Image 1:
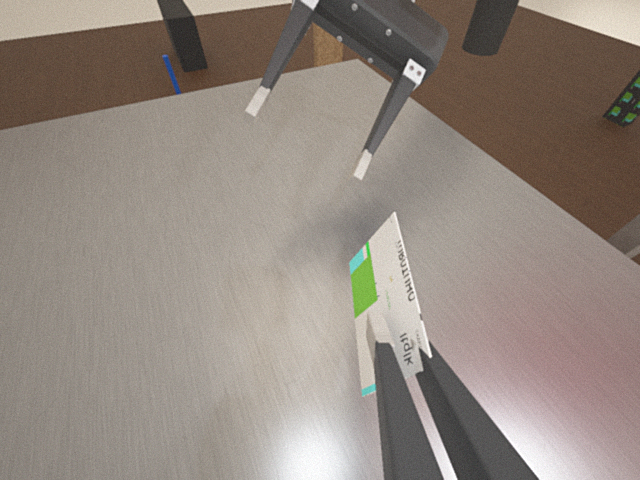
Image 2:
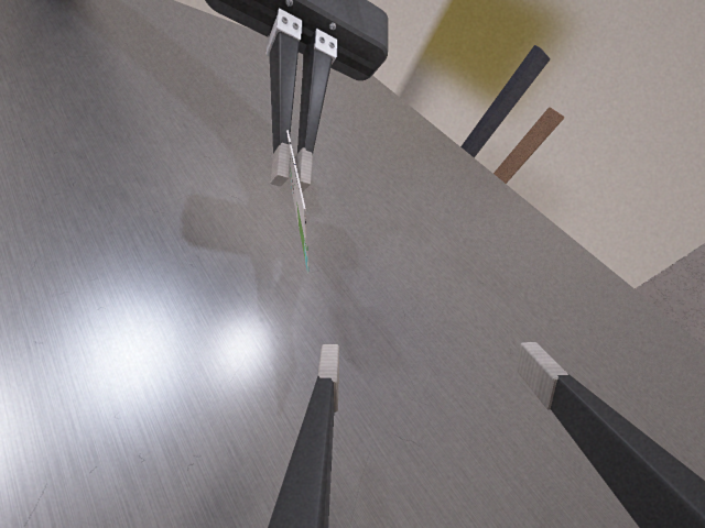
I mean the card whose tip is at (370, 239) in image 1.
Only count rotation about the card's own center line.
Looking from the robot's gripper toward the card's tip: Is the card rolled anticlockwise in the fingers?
no
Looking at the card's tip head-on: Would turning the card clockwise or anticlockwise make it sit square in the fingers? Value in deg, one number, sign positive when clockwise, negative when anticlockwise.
+24
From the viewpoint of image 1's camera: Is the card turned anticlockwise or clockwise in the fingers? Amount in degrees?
24° clockwise
